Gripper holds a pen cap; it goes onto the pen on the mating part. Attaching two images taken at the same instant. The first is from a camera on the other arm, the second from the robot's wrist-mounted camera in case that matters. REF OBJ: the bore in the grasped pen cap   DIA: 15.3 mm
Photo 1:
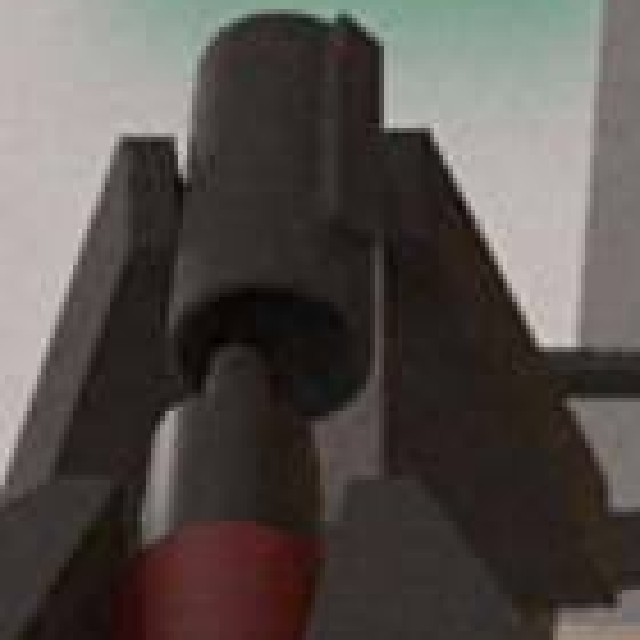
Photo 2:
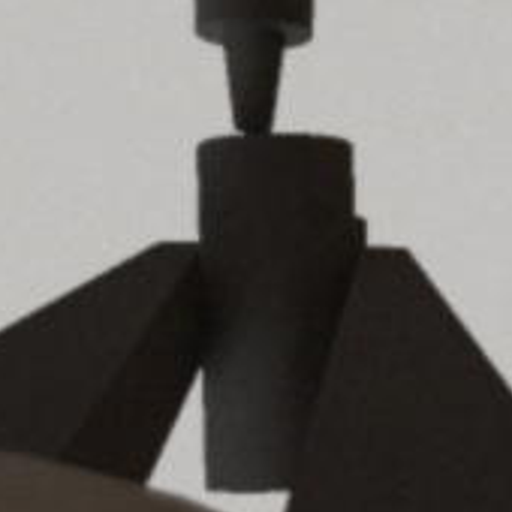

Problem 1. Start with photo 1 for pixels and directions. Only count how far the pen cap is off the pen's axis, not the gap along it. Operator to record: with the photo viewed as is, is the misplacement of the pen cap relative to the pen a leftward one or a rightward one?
Rightward

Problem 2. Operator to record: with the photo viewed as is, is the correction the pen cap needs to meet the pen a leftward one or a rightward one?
Leftward

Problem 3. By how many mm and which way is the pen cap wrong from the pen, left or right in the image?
2.6 mm right

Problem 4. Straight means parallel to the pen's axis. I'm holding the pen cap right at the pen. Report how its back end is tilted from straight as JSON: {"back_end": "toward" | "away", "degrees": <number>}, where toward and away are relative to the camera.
{"back_end": "toward", "degrees": 2.9}

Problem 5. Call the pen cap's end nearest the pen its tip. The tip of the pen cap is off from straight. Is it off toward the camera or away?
away
